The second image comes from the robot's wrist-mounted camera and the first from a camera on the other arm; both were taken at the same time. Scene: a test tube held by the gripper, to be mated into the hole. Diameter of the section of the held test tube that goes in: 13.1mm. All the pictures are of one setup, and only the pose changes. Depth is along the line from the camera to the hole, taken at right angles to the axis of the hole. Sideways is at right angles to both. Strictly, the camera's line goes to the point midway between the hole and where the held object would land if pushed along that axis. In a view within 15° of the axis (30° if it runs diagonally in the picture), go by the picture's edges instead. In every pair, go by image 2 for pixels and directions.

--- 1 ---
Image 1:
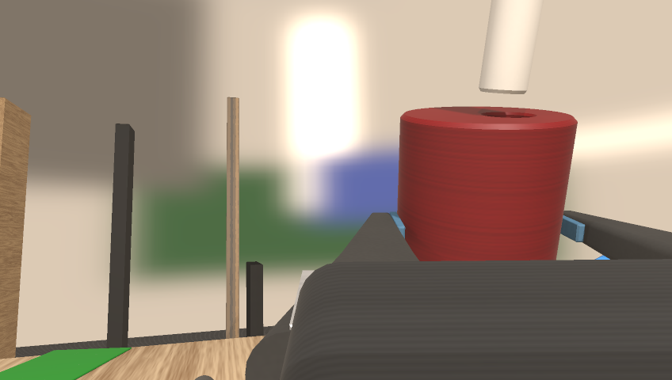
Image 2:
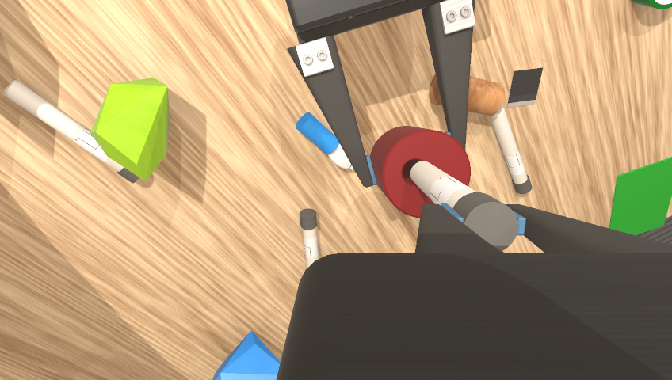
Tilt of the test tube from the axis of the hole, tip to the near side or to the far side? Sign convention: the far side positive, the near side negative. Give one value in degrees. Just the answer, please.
3
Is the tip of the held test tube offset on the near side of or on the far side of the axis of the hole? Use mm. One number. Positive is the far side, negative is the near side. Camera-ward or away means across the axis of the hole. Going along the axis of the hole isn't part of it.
2
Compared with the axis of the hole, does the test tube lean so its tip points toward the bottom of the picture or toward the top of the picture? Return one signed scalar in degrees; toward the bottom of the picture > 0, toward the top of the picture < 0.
-2
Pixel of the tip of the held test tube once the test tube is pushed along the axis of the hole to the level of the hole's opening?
[419, 171]

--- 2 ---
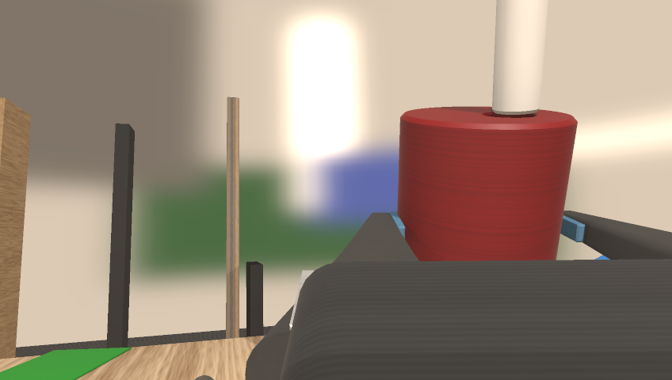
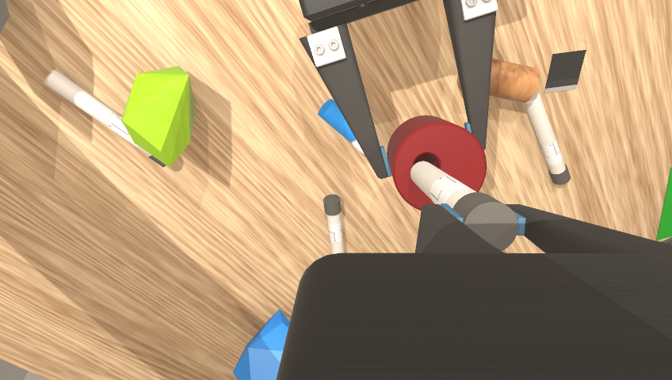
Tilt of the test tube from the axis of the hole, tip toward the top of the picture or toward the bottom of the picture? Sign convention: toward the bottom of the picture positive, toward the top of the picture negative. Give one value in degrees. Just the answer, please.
3
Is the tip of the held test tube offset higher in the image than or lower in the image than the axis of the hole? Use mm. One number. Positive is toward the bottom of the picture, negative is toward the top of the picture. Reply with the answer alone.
4
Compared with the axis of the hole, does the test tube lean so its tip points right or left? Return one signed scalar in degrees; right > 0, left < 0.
-3
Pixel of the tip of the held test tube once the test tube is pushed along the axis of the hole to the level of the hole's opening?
[422, 172]

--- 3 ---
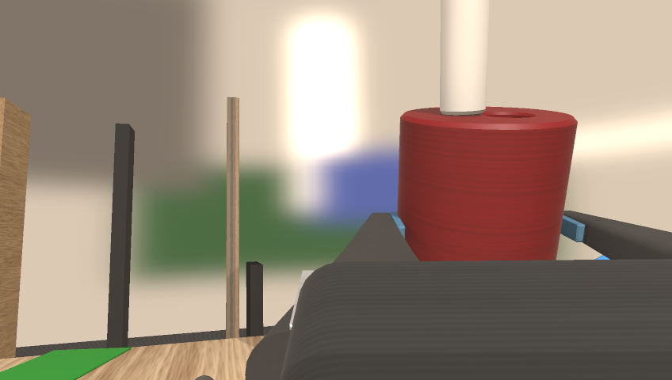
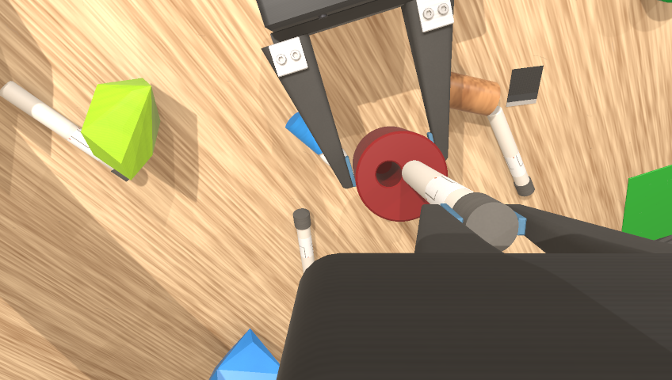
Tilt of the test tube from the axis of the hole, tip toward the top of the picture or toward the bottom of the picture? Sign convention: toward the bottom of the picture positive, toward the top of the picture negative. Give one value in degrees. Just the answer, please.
0
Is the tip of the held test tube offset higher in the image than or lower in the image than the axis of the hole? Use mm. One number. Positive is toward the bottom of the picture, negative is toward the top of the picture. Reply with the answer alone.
-1
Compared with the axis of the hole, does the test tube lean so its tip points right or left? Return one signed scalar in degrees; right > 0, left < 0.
-3
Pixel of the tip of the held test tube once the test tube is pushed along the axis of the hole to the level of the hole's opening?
[413, 172]

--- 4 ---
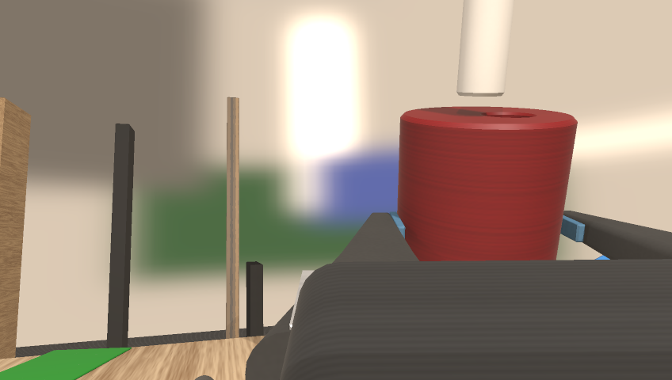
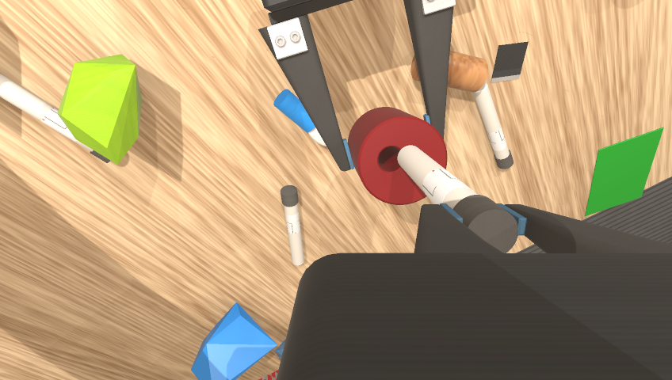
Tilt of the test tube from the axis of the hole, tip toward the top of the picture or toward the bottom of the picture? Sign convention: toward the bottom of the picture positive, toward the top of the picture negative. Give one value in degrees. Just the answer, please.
-1
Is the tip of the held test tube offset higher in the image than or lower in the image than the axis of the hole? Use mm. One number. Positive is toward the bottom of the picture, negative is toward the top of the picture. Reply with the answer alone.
-2
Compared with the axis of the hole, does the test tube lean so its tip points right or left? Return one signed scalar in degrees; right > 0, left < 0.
0
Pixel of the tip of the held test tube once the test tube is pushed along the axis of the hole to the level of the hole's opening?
[406, 154]

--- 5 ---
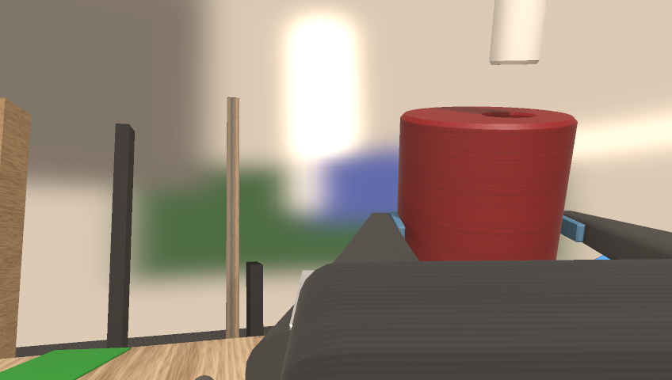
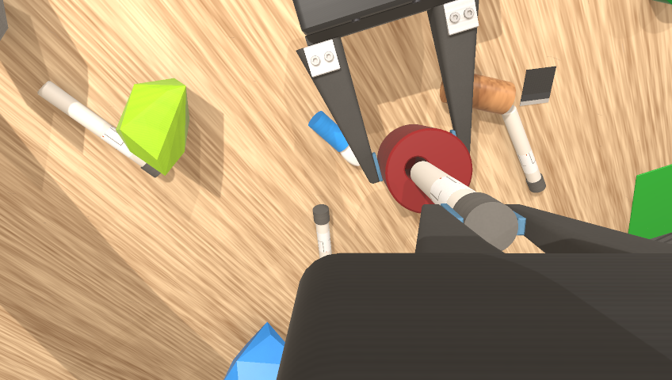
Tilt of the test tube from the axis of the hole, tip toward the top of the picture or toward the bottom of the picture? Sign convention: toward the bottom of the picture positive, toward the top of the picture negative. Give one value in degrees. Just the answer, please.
0
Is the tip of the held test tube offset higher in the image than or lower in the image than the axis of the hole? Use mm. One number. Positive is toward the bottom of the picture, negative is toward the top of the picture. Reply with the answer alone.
0
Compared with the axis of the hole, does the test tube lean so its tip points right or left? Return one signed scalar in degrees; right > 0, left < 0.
0
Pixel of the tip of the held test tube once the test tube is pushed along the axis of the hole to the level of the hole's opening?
[417, 169]

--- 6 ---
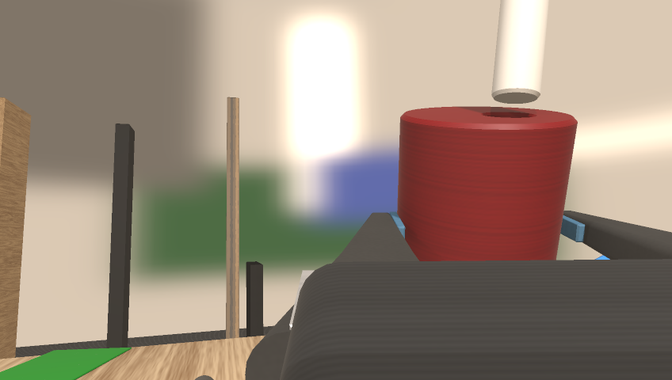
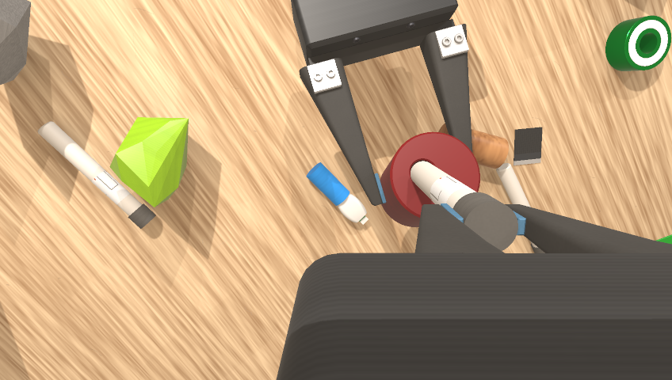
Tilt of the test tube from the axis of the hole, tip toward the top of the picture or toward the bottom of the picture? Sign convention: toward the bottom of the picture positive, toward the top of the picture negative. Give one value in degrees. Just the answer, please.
-20
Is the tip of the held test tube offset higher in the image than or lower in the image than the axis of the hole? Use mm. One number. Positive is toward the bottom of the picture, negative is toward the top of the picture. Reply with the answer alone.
1
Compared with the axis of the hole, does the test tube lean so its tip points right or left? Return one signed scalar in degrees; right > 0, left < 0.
1
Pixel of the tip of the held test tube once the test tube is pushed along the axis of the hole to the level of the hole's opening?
[420, 174]
